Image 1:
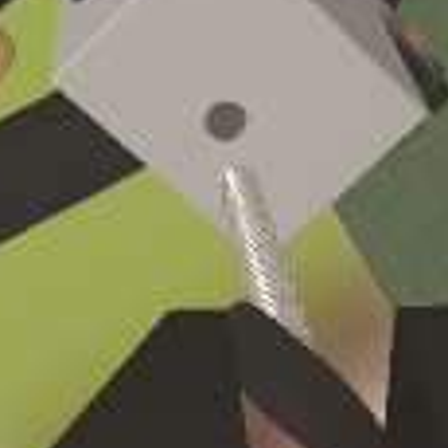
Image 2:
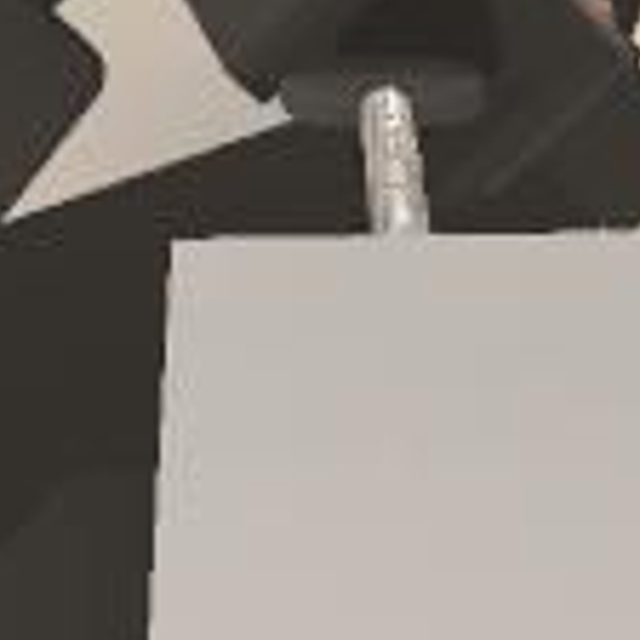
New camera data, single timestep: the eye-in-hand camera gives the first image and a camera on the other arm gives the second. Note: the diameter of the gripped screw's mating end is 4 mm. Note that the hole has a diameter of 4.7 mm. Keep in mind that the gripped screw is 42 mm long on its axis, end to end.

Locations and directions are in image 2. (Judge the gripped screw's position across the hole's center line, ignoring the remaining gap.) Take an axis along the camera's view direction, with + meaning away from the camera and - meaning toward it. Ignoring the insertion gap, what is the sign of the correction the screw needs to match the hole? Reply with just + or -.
-
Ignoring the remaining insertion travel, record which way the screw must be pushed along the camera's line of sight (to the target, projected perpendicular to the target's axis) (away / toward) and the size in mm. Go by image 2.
Toward, 1.5 mm
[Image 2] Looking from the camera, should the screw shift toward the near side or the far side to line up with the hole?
Near side
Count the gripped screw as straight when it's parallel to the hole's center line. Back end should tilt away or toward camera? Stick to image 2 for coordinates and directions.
toward
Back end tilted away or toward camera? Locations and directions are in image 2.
away
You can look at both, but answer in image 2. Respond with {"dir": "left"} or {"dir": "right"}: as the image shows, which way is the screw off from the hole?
{"dir": "left"}
